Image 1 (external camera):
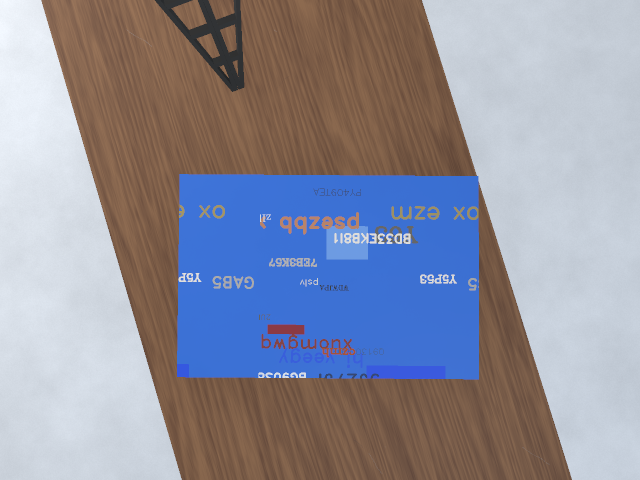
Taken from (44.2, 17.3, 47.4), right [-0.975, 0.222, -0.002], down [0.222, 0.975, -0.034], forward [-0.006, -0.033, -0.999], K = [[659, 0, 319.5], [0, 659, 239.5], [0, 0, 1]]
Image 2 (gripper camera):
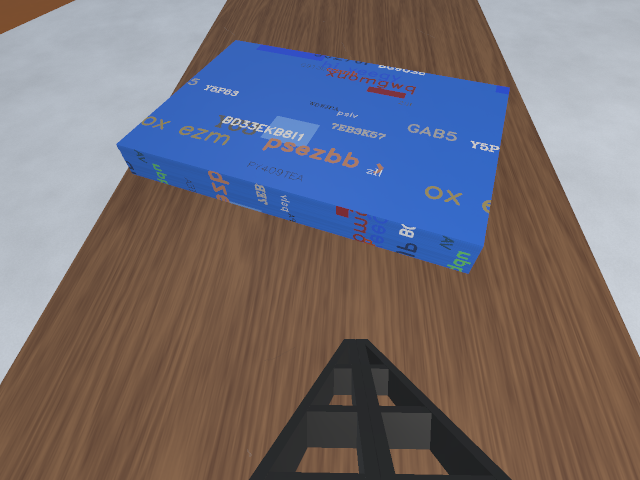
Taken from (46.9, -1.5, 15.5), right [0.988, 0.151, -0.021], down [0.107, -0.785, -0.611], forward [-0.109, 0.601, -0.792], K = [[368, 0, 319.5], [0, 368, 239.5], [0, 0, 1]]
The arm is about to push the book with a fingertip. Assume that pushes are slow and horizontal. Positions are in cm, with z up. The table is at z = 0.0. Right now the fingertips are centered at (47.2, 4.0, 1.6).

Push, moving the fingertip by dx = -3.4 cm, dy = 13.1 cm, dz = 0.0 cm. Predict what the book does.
It slides along with almost no turn.

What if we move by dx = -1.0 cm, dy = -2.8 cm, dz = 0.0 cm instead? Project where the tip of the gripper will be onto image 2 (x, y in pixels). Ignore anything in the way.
(319, 422)
